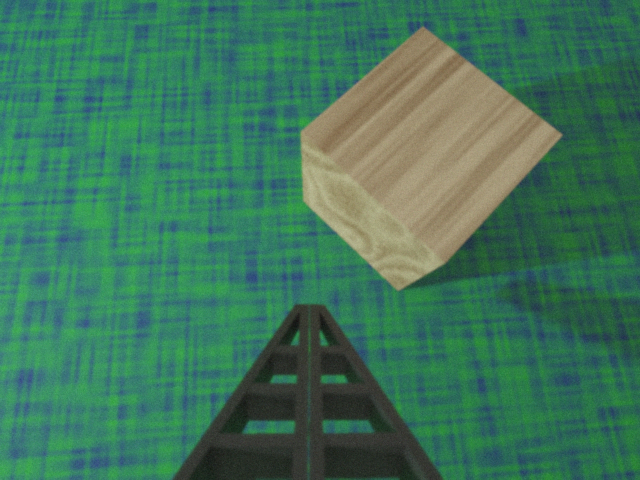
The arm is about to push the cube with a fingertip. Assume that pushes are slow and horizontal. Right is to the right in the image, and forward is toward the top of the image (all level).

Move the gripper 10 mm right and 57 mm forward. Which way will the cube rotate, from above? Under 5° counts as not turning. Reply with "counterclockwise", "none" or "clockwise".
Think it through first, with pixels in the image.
The push goes from [309, 312] to [339, 145].
In the image, it goes mostly up.
The center of mass is at [408, 174]. Projected to the push's height, it's at [420, 154].
The push's line passes left of the center of mass.
Pushing up, left of the center of mass, turns it clockwise.
Answer: clockwise

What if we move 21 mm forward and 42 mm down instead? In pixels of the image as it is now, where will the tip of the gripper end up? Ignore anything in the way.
[310, 271]

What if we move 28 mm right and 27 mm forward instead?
[396, 228]
